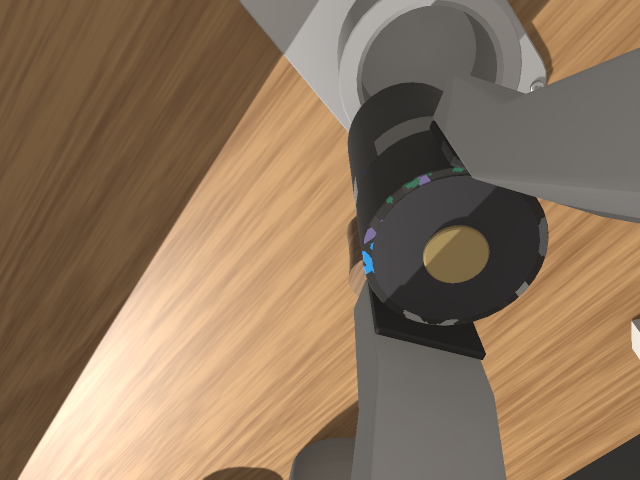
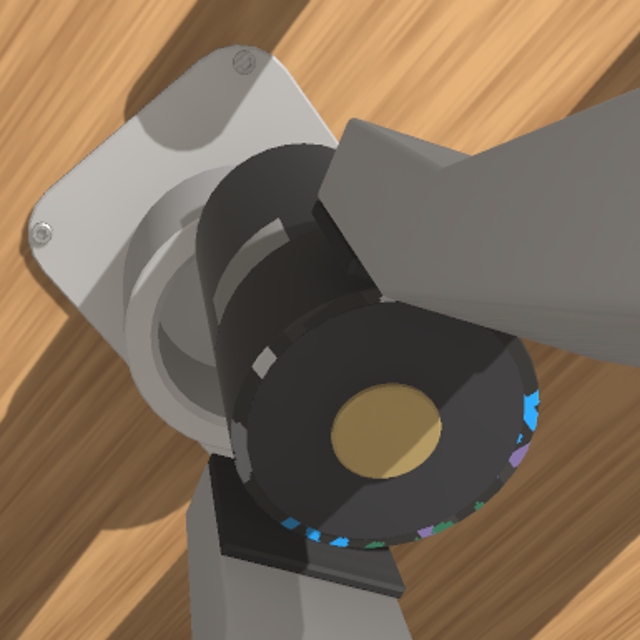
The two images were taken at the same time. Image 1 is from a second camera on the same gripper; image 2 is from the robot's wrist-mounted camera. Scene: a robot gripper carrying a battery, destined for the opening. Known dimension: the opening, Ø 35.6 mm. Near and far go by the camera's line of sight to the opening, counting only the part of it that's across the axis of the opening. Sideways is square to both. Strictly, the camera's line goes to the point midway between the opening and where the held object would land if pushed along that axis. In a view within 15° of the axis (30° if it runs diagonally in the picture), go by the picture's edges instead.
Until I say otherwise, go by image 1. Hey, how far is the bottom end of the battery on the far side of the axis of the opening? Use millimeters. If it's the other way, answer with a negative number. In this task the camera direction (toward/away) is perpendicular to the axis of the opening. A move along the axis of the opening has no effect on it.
13.0

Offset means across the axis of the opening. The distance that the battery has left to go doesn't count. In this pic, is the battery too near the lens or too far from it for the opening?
Too far

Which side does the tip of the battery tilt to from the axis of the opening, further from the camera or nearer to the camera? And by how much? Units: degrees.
further, 2°

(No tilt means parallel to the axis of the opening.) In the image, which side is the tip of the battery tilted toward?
Left

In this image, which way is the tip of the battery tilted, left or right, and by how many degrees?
Left, 2 degrees
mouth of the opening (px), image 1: (429, 79)
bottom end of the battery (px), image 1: (406, 142)
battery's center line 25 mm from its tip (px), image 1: (421, 176)
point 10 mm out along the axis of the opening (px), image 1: (436, 90)
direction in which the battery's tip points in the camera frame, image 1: [0.00, -0.48, 0.88]
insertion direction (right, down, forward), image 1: [0.01, -0.53, 0.85]
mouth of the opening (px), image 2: (258, 335)
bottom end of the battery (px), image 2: (293, 242)
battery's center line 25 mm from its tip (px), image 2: (321, 300)
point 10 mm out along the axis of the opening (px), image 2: (267, 357)
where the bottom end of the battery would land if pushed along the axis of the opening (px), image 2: (292, 240)
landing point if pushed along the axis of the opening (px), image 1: (406, 141)
